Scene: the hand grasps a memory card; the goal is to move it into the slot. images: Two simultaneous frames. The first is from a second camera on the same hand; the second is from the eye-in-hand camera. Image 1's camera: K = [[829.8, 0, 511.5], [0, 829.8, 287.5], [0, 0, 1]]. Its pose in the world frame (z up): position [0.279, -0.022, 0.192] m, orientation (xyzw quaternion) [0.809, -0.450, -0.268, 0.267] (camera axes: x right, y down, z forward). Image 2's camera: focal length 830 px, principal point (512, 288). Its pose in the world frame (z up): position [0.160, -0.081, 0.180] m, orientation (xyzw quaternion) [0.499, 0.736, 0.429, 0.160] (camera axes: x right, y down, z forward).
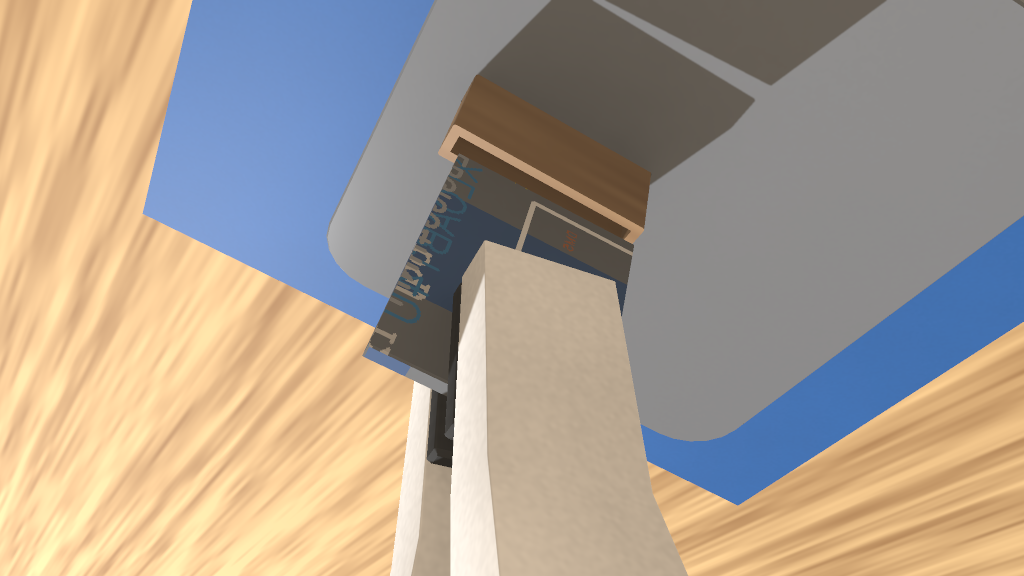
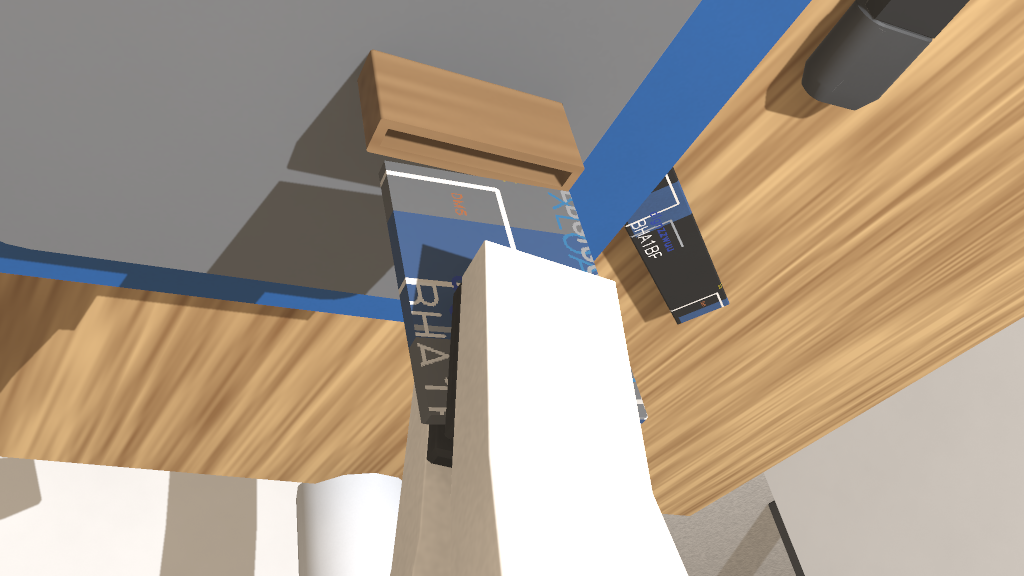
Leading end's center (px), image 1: (544, 204)
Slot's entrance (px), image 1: (542, 191)
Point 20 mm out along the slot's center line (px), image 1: (510, 302)
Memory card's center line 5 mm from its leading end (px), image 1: (536, 230)
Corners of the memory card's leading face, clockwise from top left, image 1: (459, 152), (634, 243), (625, 254), (453, 164)
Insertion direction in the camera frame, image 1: [0.19, -0.67, 0.71]
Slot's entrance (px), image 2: (480, 159)
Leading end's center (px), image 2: (478, 181)
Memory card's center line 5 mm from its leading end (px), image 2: (486, 213)
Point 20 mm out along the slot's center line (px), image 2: (513, 292)
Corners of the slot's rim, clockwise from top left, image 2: (388, 128), (572, 172), (561, 187), (379, 145)
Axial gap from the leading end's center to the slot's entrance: 3.1 mm
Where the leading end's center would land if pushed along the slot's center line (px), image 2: (473, 163)
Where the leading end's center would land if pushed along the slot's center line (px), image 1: (548, 189)
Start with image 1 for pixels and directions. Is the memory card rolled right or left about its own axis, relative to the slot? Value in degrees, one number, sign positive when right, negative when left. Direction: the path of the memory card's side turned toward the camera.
-2.3
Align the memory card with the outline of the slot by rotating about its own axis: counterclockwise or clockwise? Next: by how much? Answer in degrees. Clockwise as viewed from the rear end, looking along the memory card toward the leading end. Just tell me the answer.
2.3° clockwise
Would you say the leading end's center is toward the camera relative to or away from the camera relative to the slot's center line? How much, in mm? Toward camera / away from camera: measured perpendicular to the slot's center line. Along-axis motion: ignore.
0.6 mm toward
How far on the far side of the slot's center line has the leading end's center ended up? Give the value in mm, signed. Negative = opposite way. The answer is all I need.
-0.6
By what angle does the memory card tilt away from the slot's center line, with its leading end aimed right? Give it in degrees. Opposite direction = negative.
1.3
